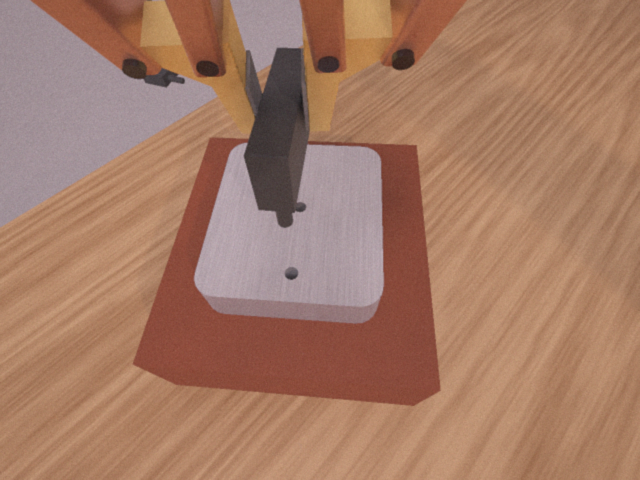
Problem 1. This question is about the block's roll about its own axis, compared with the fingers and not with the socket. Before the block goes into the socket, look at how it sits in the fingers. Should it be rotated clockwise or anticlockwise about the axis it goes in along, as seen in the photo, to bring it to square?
It should be rotated anticlockwise.

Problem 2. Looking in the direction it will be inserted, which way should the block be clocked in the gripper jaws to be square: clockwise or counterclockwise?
Counterclockwise

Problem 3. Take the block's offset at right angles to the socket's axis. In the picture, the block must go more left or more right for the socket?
More left

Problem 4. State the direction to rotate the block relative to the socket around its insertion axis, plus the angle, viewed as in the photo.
counterclockwise, 2°

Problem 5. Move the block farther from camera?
No
